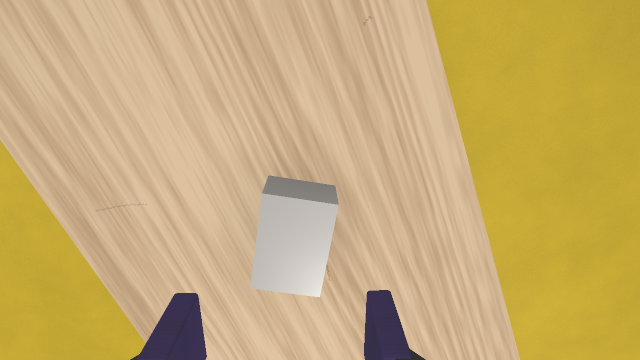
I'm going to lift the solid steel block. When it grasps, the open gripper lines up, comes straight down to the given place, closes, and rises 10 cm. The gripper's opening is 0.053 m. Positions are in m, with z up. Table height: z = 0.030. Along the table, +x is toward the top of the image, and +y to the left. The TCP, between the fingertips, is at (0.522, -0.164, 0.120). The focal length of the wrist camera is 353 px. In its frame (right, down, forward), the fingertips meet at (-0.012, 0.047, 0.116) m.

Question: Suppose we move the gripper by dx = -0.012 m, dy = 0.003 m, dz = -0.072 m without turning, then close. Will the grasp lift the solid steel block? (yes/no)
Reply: yes
